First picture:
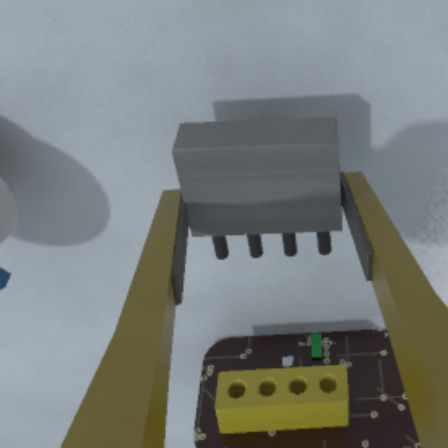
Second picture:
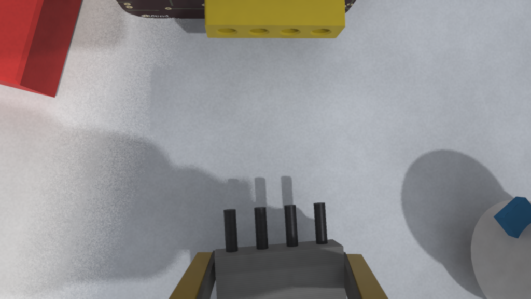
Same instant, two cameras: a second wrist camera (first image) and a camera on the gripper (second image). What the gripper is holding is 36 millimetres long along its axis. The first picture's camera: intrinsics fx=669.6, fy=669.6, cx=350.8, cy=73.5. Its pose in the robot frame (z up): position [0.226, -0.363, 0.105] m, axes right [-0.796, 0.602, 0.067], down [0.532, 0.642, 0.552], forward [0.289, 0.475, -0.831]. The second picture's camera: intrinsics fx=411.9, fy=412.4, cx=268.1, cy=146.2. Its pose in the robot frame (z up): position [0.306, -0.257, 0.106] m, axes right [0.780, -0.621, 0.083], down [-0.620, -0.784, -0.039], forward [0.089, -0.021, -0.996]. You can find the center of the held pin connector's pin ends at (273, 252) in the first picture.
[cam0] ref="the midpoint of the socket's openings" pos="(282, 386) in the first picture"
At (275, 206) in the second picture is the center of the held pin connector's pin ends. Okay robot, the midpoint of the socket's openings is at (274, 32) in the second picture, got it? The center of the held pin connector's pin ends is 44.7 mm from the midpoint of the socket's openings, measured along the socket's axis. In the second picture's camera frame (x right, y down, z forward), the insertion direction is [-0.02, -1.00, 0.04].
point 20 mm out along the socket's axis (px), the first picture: (278, 339)
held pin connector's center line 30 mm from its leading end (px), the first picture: (259, 154)
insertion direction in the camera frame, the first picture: [0.00, 0.83, 0.55]
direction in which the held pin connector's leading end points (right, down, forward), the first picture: [0.03, 0.83, 0.56]
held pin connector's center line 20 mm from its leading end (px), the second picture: (279, 282)
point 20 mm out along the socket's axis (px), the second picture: (276, 110)
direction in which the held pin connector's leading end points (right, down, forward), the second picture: [-0.06, -1.00, 0.04]
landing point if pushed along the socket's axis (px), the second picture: (271, 39)
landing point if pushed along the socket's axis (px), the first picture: (283, 365)
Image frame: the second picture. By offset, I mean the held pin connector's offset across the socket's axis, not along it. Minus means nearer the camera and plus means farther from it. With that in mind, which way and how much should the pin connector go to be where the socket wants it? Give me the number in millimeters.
-5.9 mm
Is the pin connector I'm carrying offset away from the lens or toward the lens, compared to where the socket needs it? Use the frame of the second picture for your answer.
It's offset away from the lens.
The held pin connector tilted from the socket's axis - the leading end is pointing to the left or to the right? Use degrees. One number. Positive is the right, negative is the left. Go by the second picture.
-2
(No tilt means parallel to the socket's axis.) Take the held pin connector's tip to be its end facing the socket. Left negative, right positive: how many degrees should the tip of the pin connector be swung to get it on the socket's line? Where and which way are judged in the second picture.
2°
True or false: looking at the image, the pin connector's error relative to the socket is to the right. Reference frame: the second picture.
False
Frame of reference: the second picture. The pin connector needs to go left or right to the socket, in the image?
Right
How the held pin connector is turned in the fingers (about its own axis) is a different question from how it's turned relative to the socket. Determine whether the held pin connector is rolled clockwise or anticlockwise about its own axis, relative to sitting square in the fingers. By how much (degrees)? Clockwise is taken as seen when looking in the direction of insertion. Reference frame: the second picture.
clockwise, 9°
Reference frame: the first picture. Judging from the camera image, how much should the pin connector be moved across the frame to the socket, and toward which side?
0.8 mm toward the left
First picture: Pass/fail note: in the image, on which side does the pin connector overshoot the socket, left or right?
Right
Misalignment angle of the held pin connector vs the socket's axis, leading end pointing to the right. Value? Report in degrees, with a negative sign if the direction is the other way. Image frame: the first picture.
2
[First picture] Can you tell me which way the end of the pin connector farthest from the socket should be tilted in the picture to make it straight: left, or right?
Right
